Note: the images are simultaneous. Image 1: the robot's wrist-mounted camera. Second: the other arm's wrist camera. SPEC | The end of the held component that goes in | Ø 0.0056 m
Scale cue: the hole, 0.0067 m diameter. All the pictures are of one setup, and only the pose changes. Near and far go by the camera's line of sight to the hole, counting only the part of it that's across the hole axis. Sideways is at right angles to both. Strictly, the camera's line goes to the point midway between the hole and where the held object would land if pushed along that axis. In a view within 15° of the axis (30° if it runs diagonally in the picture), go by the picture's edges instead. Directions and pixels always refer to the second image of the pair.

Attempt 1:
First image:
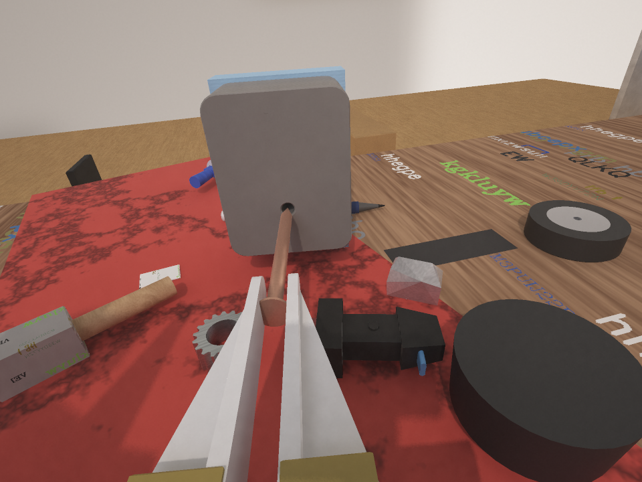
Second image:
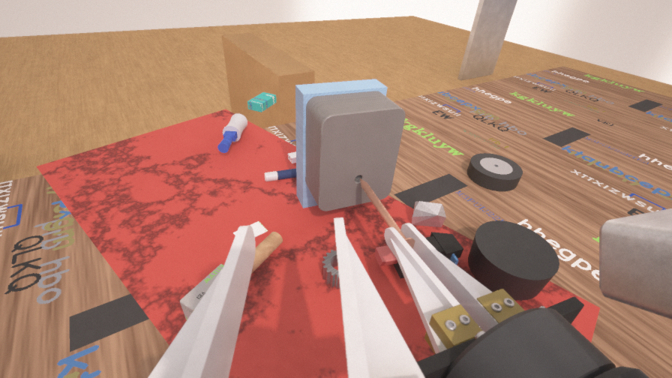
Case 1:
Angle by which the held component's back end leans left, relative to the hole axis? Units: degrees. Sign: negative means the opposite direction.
2
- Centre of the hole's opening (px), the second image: (359, 179)
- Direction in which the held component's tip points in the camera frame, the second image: [-0.33, -0.58, 0.74]
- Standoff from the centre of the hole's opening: 2 mm

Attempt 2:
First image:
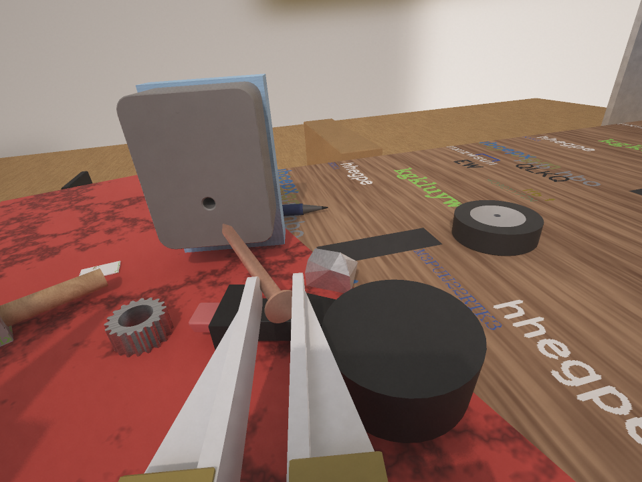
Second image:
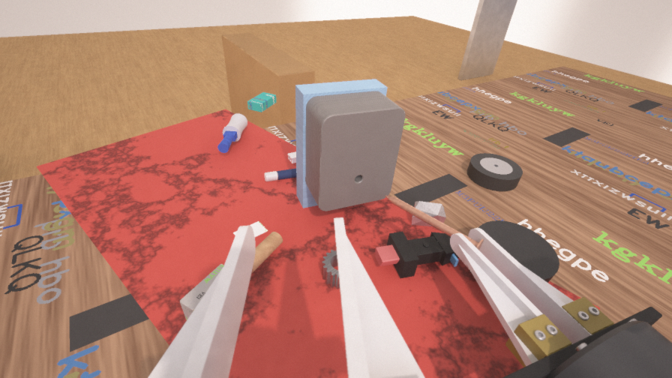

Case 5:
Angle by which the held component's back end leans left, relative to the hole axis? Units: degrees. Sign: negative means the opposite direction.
-20
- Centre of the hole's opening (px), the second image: (359, 179)
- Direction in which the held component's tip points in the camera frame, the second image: [-0.74, -0.44, 0.51]
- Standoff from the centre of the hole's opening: 23 mm

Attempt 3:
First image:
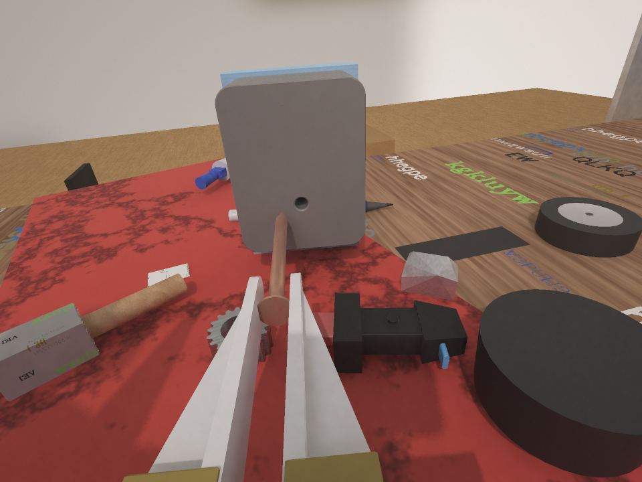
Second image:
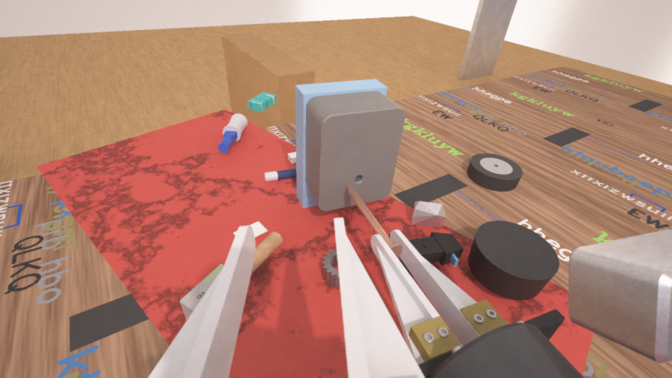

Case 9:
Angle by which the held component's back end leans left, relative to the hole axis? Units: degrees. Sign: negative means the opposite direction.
0
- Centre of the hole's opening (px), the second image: (359, 179)
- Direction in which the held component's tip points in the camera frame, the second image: [-0.37, -0.57, 0.73]
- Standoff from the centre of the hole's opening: 1 mm

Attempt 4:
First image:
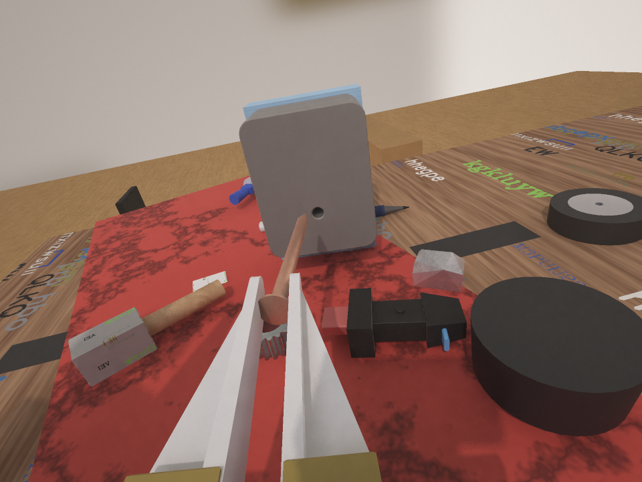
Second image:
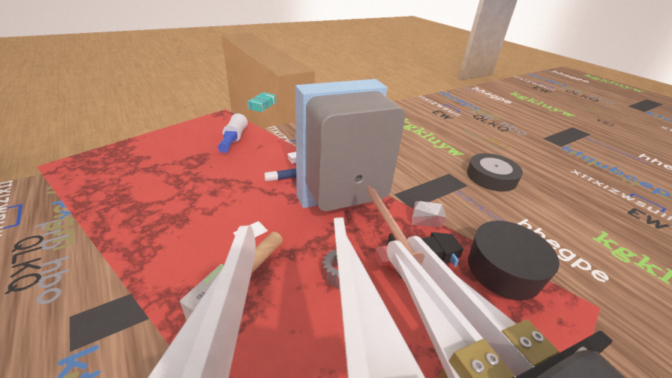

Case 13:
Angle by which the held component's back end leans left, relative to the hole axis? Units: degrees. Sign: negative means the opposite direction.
4
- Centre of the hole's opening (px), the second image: (359, 179)
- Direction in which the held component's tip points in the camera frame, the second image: [-0.28, -0.57, 0.77]
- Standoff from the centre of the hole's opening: 22 mm
